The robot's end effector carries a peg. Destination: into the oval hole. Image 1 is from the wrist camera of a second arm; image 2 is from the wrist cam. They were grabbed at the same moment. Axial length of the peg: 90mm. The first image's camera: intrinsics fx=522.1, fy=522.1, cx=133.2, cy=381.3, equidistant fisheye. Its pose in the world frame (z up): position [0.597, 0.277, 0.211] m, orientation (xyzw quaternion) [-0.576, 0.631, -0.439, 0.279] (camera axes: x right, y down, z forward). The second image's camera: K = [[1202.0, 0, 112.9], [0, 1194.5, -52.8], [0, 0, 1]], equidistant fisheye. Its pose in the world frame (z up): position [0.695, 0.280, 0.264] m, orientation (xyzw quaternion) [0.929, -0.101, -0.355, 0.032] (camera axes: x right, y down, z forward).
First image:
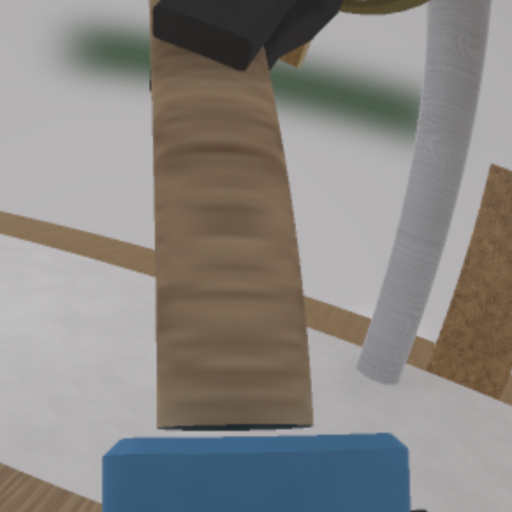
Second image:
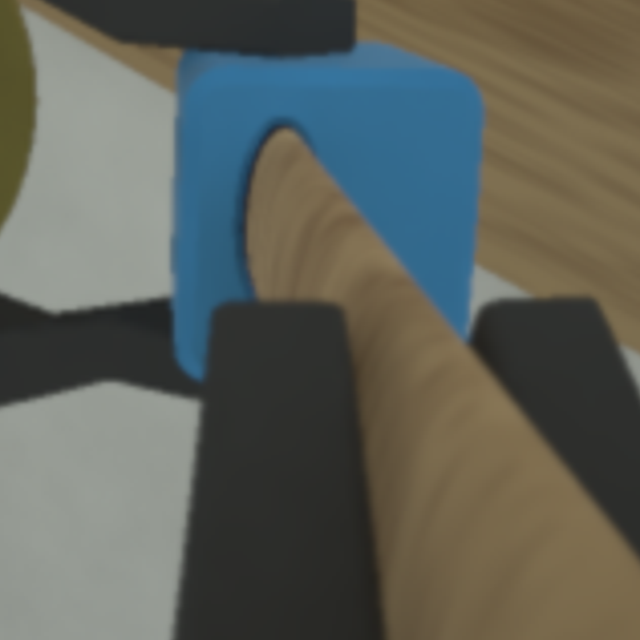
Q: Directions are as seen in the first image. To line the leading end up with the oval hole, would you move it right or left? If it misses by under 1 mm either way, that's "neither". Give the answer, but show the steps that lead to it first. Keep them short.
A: Leading end at (237, 427), oval hole at (238, 443)
Gap along the axis ≈ 1.5 mm
Pushed straight in, it lands at (237, 443)
Its miss has a component of 0.5 px left
Scale that way ≈ 10.16 px/mm
Offset = 0.5 / 10.16 = 0.0 mm
Final answer: neither

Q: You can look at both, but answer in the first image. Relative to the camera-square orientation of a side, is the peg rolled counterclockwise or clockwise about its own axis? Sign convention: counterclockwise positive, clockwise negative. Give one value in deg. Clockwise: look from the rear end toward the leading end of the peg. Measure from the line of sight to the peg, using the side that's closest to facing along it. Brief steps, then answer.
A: Across its leading end, its midline runs from (159, 428) to (310, 426)
Square to the camera, that would run from (160, 430) to (314, 424)
So it's rolled about 11° counterclockwise
Final answer: 11
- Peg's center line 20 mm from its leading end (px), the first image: (227, 242)
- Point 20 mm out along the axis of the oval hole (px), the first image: (229, 254)
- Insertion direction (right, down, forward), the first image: [0.00, 0.98, -0.20]
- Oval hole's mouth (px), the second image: (278, 218)
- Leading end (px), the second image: (281, 222)
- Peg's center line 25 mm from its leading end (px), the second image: (323, 308)
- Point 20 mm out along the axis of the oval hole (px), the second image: (308, 281)
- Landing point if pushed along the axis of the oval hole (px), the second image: (279, 218)

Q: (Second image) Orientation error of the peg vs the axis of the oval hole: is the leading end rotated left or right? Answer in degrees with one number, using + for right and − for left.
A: 0

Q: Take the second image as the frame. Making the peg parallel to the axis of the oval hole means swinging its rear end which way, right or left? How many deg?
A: 0 deg
